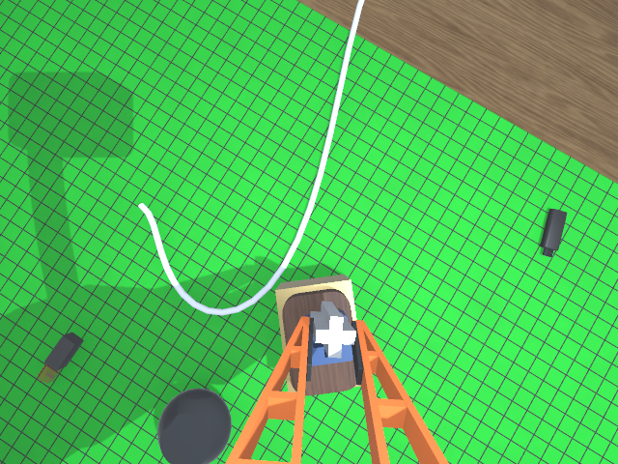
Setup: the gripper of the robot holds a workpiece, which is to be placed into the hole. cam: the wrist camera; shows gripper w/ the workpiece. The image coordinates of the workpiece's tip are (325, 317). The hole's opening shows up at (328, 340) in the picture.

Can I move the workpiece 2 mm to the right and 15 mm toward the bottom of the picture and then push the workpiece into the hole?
Not yet. Tilt the workpiece's rear end 4° to the left, pivoting on its tip. Roll it 11° anticlockwise, as seen from its rear end. Then make that move, and slide it straight in.

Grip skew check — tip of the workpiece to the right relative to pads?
No

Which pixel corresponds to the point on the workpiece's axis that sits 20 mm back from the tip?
(329, 324)

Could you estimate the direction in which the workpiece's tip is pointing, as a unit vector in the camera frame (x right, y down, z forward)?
[-0.06, 0.07, 1.00]

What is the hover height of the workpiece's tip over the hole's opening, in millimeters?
1

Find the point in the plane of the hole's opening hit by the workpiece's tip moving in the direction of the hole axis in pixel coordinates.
(325, 316)

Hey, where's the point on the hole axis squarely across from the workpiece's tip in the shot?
(328, 341)
